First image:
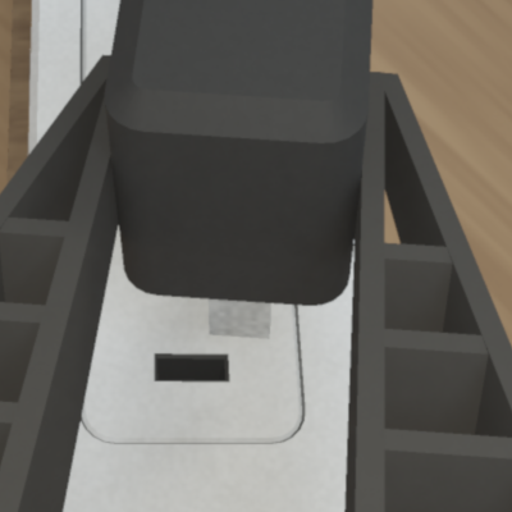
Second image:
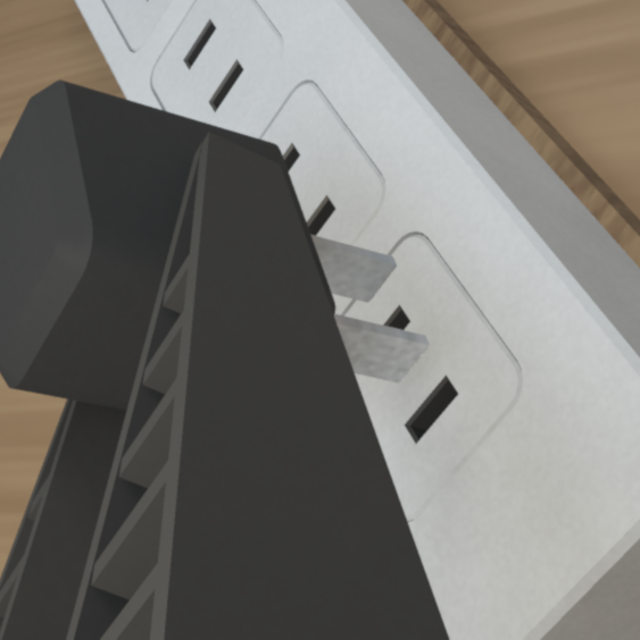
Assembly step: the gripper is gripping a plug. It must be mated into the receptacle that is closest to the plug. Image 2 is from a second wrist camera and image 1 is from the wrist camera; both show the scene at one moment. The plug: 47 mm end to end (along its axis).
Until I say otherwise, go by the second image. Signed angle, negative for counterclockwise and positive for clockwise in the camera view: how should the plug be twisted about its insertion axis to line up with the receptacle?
-8°

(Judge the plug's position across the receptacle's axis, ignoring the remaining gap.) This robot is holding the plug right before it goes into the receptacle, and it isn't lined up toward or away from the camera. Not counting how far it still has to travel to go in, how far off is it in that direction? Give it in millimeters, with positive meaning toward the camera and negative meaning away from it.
+1.2 mm

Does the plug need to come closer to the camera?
No.

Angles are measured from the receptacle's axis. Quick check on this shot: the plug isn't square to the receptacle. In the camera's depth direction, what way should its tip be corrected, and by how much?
Away from the camera, 8°

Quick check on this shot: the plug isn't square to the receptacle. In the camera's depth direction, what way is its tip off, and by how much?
Toward the camera, 8°

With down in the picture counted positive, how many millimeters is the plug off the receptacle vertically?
-5.5 mm

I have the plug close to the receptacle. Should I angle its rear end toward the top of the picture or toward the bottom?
Top

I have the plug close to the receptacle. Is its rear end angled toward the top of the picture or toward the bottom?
Bottom
